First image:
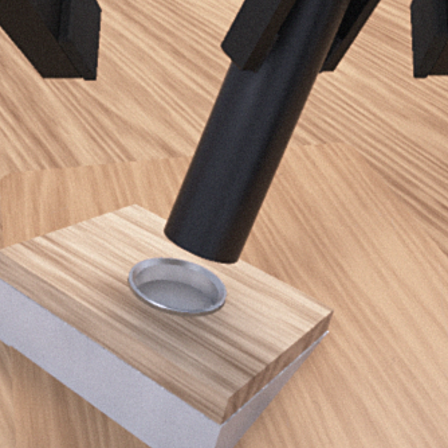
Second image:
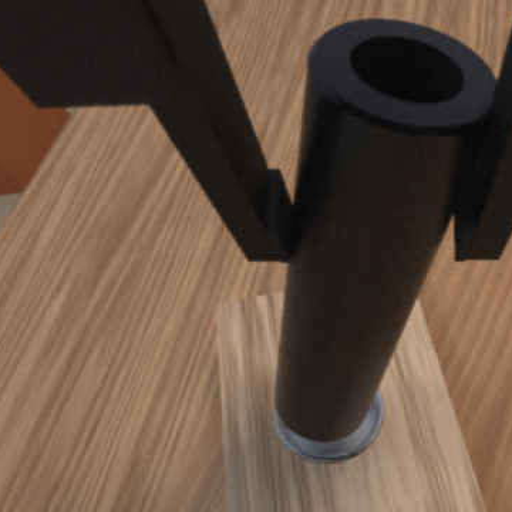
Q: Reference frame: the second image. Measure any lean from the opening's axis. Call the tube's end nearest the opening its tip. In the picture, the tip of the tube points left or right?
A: left
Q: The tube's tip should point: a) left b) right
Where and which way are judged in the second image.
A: b
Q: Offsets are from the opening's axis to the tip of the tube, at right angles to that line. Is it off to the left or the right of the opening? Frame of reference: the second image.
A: left
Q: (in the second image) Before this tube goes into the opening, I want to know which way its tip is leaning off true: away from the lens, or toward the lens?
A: Away from the lens
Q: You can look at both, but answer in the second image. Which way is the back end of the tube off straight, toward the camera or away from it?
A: Toward the camera, by 3.1°.
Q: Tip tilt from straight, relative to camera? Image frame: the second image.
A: 3.1° away from the camera.
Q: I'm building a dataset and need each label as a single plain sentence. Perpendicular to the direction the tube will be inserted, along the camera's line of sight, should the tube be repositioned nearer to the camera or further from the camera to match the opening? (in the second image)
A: It should be repositioned further from the camera.
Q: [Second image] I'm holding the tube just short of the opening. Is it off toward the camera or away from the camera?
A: It's off toward the camera.
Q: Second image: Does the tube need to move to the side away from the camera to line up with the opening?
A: Yes
